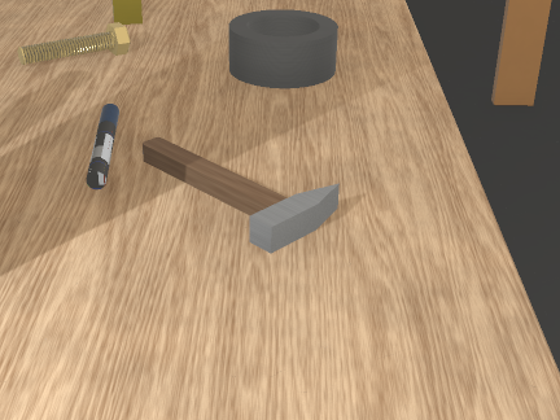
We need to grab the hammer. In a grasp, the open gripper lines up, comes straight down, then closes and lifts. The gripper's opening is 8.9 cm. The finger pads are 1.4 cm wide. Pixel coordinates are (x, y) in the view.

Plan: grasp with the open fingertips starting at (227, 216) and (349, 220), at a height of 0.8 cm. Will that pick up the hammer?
Yes.
